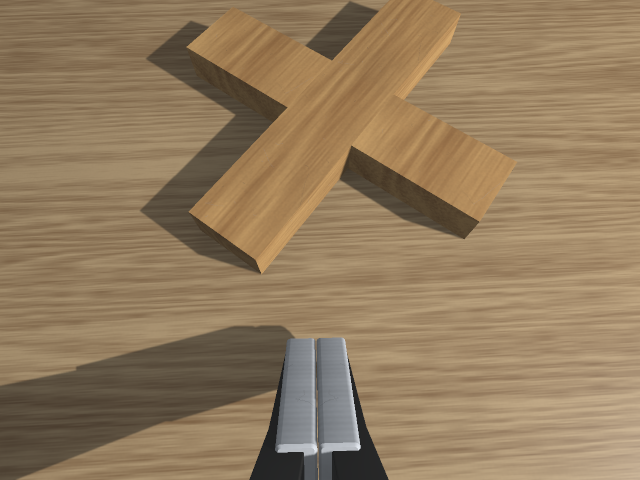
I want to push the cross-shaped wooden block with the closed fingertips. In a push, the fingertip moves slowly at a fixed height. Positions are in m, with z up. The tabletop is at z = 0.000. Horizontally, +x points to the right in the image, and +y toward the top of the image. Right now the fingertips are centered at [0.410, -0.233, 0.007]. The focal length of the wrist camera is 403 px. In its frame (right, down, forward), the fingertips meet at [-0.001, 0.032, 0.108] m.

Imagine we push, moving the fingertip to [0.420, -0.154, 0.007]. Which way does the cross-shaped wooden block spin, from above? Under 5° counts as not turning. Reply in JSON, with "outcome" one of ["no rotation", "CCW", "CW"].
{"outcome": "no rotation"}

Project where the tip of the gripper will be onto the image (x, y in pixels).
[344, 119]

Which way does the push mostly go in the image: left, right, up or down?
up
